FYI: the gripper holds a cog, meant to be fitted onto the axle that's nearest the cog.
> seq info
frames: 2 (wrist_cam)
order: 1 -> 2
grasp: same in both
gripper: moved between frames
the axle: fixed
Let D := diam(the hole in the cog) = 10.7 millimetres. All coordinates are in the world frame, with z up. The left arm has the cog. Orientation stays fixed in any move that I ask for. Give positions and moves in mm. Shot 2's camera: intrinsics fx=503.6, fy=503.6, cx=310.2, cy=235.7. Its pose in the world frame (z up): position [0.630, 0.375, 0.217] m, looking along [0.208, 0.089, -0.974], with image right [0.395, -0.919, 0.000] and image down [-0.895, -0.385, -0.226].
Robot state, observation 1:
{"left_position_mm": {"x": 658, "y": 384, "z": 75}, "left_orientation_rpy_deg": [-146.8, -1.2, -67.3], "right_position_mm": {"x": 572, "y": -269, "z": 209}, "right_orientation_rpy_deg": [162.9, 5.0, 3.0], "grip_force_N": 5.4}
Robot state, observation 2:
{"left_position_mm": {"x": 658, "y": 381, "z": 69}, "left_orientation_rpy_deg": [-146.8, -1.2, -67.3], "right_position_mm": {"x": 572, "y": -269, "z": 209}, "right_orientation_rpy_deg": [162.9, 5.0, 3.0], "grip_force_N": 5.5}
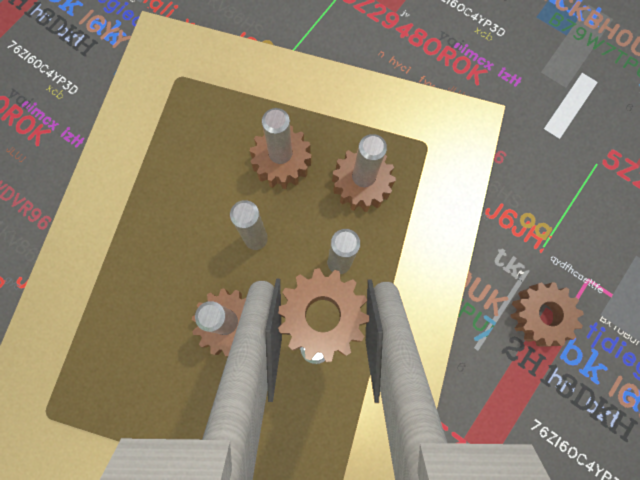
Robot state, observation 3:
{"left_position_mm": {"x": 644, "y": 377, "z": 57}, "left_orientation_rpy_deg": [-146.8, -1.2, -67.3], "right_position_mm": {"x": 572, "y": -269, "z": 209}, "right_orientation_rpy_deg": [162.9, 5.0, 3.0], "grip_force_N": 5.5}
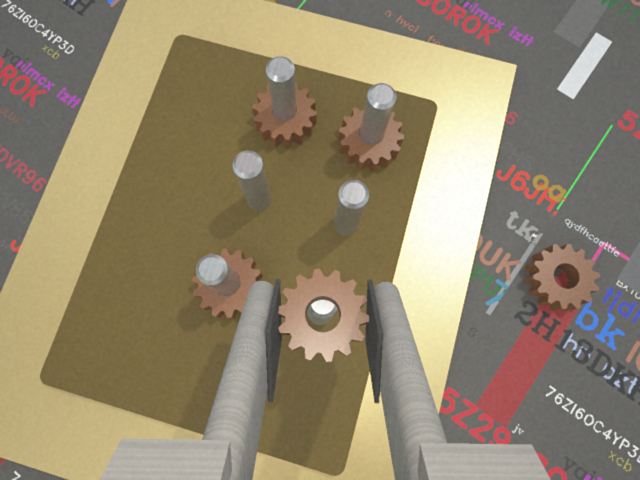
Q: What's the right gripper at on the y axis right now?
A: -269 mm
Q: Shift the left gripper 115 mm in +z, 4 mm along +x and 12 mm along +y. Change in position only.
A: {"x": 4, "y": 12, "z": 115}
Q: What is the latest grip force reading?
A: 5.5 N
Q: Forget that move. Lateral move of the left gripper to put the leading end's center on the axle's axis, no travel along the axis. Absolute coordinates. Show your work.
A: Now at {"x": 644, "y": 377, "z": 57}
Move by {"x": 5, "y": 2, "z": 0}
x: 644 + 5 = 649
y: 377 + 2 = 379
z: 57 + 0 = 57
Answer: {"x": 649, "y": 379, "z": 57}
